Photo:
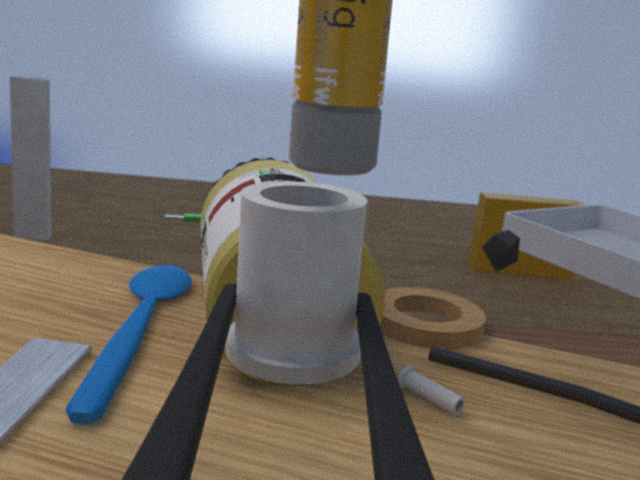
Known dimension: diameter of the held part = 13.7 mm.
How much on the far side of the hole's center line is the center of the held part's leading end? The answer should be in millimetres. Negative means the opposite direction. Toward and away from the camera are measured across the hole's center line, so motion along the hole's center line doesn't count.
-9.1

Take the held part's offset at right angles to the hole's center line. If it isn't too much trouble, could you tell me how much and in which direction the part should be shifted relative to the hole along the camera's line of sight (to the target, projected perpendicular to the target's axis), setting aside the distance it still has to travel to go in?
9.1 mm away from the camera

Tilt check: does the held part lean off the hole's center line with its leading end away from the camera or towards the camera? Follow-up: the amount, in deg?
0.0 degrees

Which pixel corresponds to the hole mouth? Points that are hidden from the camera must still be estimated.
(304, 195)

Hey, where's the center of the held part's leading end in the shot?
(332, 167)

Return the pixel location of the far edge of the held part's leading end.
(332, 160)

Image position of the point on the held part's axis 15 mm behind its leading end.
(340, 68)

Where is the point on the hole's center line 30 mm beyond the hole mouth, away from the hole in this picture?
(317, 11)

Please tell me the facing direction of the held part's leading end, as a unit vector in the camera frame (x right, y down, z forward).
[-0.08, 0.96, 0.29]

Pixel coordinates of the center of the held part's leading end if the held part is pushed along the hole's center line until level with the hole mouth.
(328, 210)
